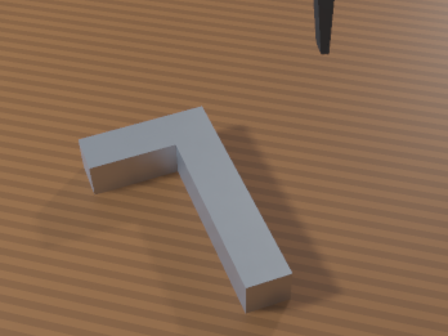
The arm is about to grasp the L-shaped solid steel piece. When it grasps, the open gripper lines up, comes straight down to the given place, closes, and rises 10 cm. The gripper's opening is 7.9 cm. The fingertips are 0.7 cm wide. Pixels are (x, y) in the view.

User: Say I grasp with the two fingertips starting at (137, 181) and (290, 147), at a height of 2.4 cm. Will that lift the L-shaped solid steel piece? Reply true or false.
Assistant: false
